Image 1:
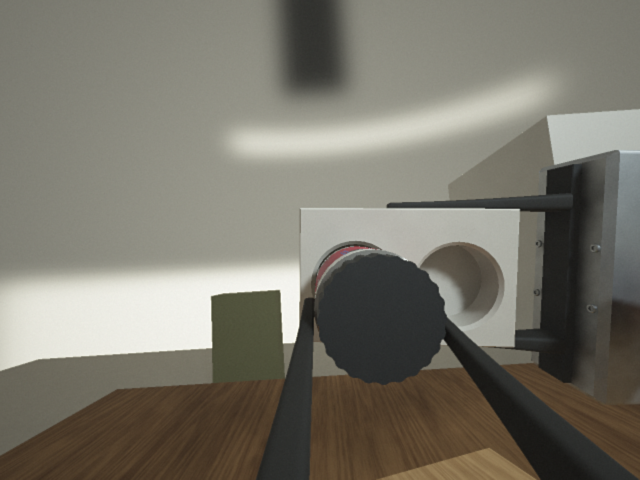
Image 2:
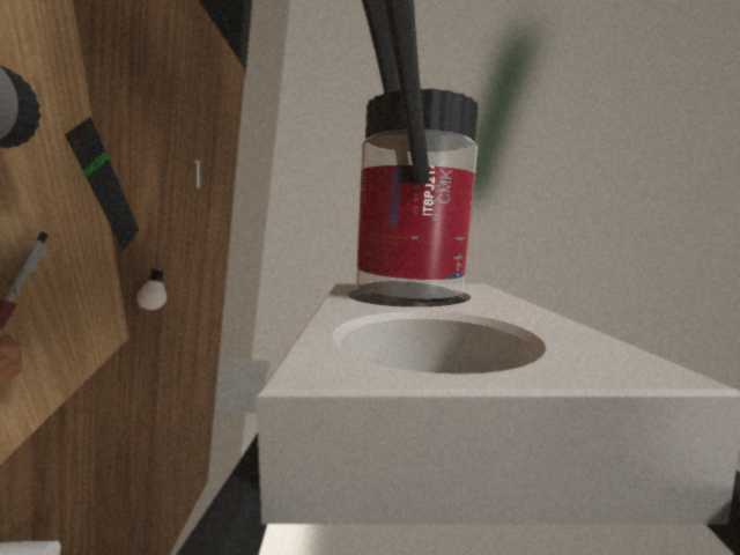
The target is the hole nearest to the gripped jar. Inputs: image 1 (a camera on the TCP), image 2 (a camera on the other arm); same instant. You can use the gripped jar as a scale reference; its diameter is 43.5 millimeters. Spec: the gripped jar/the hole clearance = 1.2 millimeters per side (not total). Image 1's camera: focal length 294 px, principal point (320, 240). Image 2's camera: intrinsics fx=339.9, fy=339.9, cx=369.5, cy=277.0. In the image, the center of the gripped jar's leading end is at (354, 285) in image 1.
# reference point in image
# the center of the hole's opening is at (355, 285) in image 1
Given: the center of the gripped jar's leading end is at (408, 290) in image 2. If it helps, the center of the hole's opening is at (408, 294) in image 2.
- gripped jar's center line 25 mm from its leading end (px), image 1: (361, 293)
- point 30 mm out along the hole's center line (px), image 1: (359, 298)
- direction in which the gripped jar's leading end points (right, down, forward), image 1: [-0.01, 0.00, 1.00]
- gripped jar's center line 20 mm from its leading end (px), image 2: (411, 242)
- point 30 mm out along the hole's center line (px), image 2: (409, 220)
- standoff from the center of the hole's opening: 1.6 mm
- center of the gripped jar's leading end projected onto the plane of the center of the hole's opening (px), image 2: (408, 294)
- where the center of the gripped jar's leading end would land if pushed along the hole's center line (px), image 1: (354, 284)

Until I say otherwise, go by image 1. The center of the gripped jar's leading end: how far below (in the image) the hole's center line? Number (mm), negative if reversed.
-0.2

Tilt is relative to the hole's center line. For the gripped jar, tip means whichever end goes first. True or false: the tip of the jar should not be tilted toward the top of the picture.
False

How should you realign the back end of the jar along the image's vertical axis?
Tilt it down

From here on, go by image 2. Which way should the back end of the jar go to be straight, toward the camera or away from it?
Away from the camera, by 3°.

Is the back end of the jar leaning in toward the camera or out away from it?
toward
